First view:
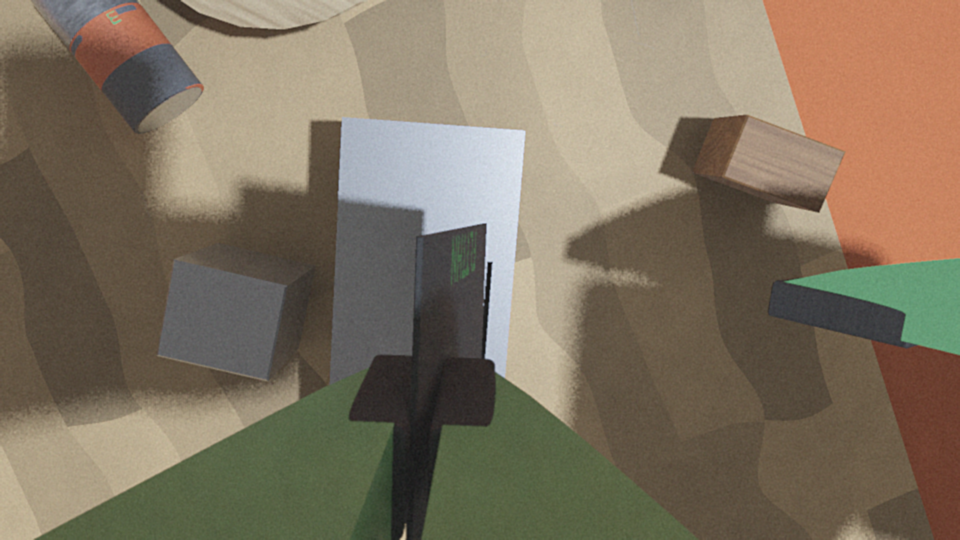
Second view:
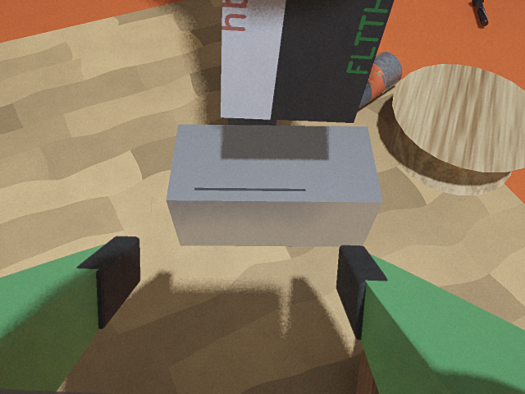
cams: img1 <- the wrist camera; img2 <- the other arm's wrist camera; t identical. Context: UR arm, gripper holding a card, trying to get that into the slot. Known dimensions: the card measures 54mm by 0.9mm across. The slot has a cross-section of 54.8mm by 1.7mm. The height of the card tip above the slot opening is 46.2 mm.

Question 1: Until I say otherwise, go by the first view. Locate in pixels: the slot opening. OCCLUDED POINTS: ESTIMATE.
(482, 354)

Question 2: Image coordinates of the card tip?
(480, 340)

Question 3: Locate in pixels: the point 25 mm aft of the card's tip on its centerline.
(467, 360)

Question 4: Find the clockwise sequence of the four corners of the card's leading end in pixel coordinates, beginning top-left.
(483, 229), (487, 229), (477, 449), (473, 449)

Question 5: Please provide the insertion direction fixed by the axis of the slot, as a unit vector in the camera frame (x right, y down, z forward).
[0.01, -0.16, 0.99]

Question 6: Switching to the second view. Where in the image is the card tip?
(288, 120)

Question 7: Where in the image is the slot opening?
(250, 189)

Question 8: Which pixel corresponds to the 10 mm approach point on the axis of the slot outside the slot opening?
(249, 177)

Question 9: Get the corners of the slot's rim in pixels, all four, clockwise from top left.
(195, 187), (304, 188), (304, 191), (195, 190)

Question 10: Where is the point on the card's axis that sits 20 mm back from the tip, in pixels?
(295, 77)

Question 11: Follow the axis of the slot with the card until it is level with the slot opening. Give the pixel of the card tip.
(281, 187)

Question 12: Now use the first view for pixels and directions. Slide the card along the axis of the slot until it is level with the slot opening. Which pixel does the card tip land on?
(482, 301)

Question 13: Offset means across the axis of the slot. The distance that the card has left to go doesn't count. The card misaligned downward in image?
No

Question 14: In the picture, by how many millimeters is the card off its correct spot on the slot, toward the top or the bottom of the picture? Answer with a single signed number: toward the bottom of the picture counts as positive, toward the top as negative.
-15.7 mm

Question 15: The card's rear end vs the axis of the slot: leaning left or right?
left

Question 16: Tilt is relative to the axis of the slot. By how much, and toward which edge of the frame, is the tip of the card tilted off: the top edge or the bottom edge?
5° toward the bottom edge

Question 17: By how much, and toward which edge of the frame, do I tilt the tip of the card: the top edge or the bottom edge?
5° toward the top edge

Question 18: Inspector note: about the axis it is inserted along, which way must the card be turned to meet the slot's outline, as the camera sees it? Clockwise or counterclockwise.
clockwise

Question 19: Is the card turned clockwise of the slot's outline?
No.

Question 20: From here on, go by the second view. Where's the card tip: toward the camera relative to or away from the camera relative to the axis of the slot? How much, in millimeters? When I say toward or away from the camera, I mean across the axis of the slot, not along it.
2.0 mm away

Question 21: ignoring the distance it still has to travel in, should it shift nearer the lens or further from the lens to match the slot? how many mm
nearer the lens, 2.0 mm

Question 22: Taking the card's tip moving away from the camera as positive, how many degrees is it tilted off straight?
-6°

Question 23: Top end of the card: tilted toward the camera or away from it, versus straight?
Away
